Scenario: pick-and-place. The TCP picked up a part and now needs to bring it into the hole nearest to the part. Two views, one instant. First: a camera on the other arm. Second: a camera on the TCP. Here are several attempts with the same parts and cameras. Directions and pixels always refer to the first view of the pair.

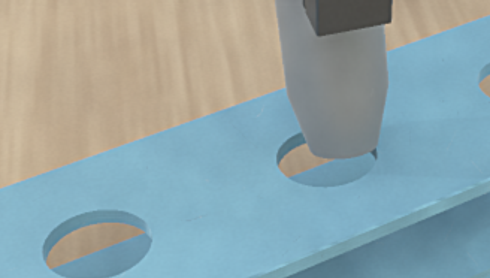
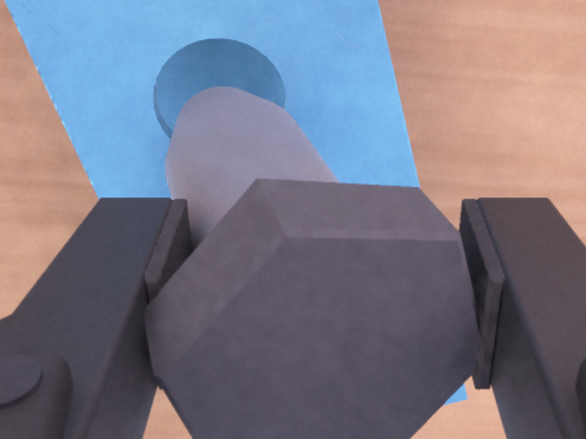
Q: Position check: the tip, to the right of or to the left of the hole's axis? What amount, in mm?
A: Right, 3.4 mm
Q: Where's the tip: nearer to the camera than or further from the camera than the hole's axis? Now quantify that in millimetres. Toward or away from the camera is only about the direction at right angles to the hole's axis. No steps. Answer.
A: Further, 0.7 mm
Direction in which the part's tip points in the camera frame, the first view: [0.09, 0.84, 0.54]

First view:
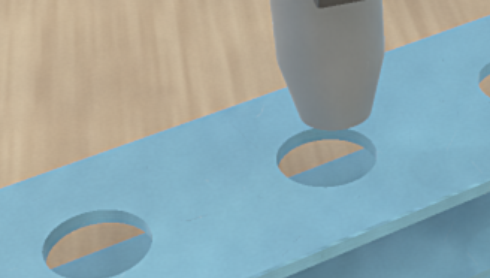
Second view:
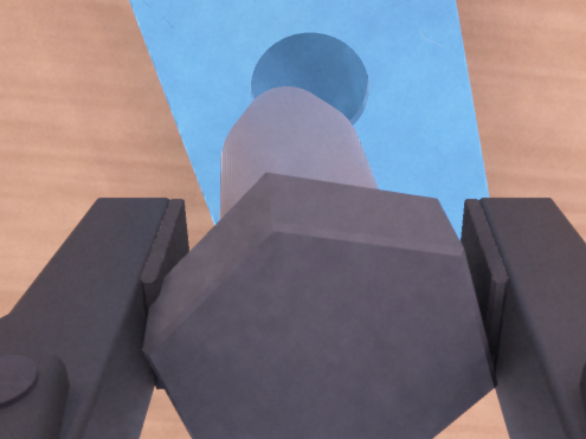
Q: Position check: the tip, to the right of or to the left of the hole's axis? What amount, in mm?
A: Right, 2.1 mm
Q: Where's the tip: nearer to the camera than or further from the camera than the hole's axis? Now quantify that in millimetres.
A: Nearer, 3.4 mm
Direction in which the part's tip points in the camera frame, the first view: [0.06, 0.75, 0.66]

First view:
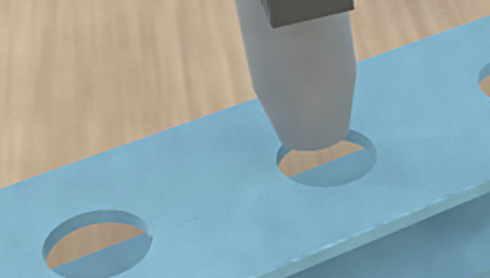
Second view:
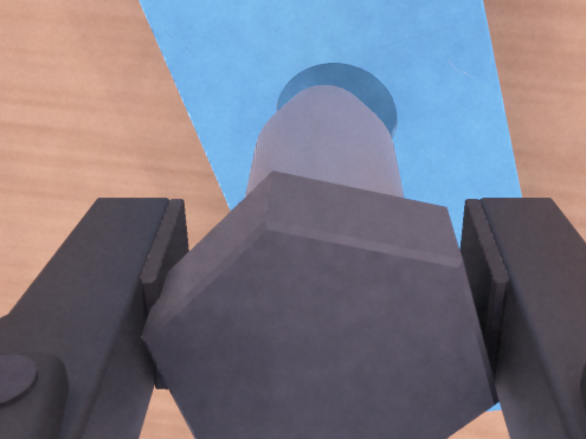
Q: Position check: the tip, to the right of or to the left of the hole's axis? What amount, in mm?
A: Left, 2.0 mm
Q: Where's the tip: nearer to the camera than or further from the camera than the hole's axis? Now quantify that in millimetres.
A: Nearer, 1.6 mm
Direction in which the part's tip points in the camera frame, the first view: [0.12, 0.74, 0.66]

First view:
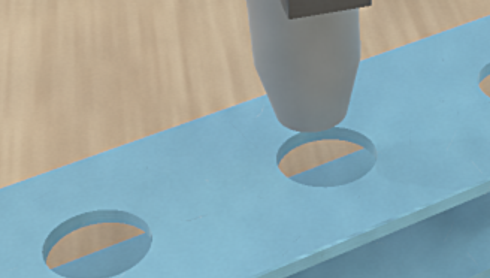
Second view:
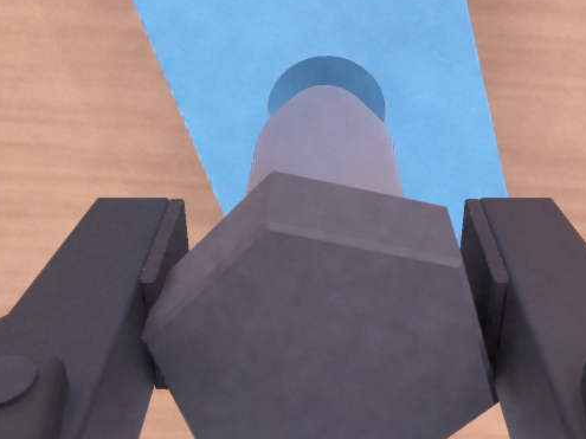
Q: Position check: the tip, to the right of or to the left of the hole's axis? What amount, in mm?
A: Left, 2.2 mm
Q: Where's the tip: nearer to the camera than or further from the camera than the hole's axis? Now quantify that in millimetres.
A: Nearer, 0.7 mm
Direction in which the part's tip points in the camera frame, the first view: [0.03, 0.69, 0.72]

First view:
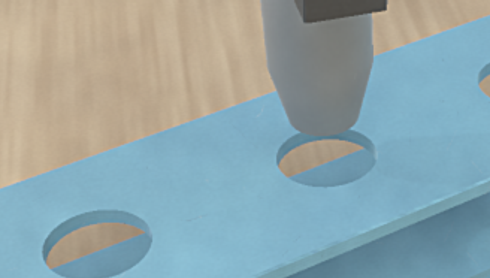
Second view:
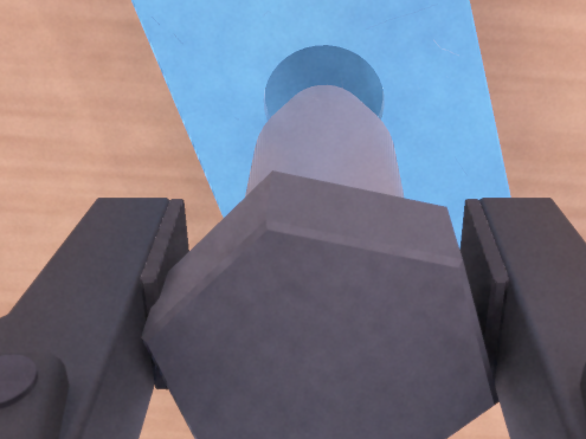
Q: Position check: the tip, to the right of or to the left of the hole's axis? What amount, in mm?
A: Left, 0.1 mm
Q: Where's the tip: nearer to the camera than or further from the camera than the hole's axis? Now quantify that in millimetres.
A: Further, 0.1 mm
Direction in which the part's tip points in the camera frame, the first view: [0.03, 0.70, 0.72]
